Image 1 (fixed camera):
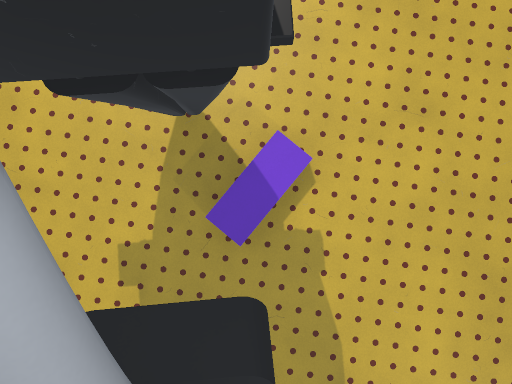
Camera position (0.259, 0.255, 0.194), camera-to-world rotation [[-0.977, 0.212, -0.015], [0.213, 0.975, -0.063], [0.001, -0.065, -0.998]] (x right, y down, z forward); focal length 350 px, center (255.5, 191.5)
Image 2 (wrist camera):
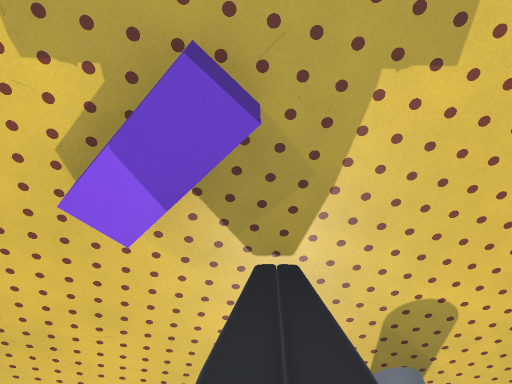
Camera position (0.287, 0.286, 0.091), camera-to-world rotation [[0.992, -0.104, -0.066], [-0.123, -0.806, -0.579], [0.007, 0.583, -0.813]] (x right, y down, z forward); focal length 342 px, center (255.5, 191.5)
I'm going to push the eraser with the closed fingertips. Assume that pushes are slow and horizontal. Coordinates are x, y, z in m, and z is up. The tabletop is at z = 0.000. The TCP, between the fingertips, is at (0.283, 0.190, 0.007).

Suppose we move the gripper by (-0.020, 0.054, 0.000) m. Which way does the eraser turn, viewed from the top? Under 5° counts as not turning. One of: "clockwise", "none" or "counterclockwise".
counterclockwise

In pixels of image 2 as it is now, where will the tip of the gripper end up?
(184, 146)

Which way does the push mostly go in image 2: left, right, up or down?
up

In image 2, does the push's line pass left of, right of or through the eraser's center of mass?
Right of it

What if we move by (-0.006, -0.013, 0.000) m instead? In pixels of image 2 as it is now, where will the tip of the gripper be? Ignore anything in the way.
(263, 296)

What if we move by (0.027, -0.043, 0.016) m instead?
(356, 372)

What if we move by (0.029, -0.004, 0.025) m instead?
(377, 334)
